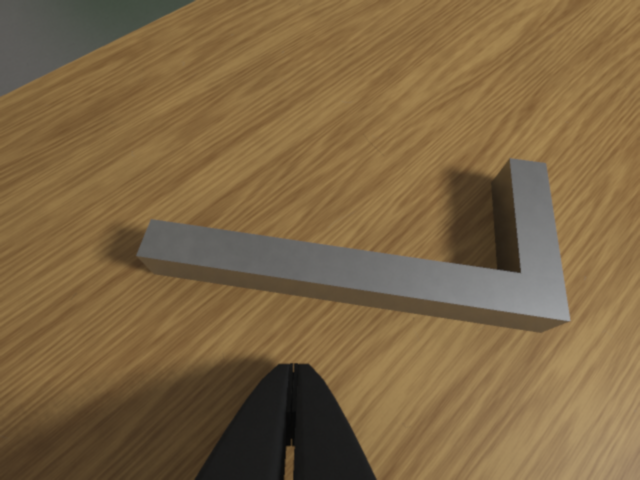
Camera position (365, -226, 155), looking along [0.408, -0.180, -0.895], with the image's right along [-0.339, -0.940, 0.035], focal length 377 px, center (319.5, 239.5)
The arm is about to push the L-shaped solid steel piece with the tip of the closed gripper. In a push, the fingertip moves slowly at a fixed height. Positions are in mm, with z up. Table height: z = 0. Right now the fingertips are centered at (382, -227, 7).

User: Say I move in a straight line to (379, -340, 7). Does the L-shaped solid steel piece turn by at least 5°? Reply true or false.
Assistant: true

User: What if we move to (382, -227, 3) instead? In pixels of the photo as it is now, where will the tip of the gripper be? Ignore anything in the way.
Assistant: (294, 380)

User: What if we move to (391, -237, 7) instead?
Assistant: (311, 343)
